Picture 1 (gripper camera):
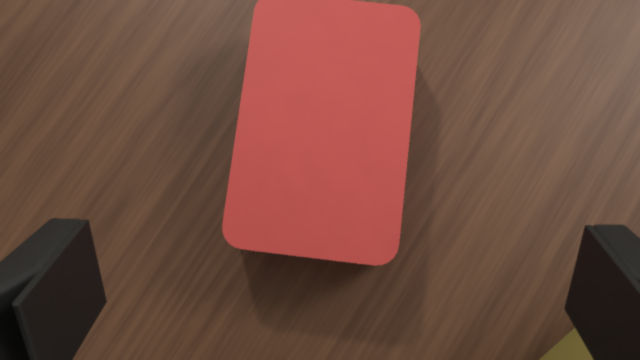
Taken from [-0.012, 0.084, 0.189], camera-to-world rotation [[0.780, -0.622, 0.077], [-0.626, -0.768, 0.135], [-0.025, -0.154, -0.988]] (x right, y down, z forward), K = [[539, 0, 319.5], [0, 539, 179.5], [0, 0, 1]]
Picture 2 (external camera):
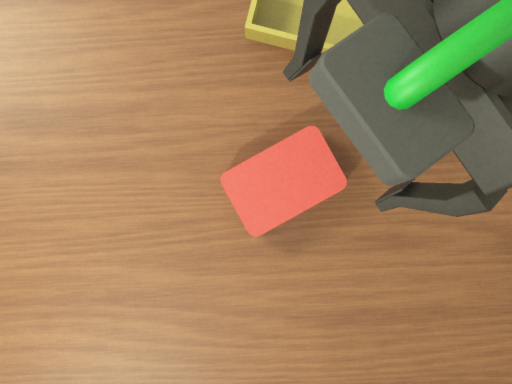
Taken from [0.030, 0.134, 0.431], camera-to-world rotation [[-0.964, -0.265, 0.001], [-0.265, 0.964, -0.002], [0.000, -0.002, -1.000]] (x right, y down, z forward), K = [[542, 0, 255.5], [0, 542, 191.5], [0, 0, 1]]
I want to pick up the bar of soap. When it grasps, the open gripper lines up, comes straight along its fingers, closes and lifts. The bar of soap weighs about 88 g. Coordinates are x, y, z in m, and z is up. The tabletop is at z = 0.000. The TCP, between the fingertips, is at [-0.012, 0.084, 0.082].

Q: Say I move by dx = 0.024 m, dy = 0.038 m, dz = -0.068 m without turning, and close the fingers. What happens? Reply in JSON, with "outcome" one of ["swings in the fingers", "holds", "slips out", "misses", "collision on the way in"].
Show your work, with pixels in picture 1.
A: Open fingertips: [179, 127] and [457, 129]
Their height above the table: 0.013 m
Way in: clear.
The fingers overlap it by 0.021 m from their tips.
Width at the pads: 0.056 m
Once gripped, the pads press on it about 5° from head-on.
Weight: about 88 g
Center of mass: [324, 132]
The pads can hold that.
Answer: {"outcome": "holds"}

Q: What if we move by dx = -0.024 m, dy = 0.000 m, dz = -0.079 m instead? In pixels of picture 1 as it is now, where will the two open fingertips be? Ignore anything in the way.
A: [142, 306] and [417, 310]
